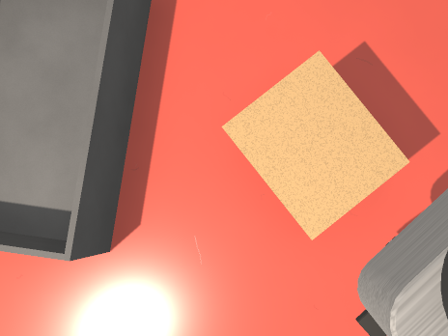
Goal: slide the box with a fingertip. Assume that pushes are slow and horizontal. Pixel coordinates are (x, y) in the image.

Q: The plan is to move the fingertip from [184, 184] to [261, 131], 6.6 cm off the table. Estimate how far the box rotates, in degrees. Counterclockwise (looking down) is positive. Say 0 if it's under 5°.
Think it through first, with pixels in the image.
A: In the image, it goes mostly right.
The center of mass is at [312, 152]. Projected to the push's height, it's at [315, 145].
The push's line passes above the center of mass.
Pushing right, above the center of mass, turns it clockwise.
Answer: -14
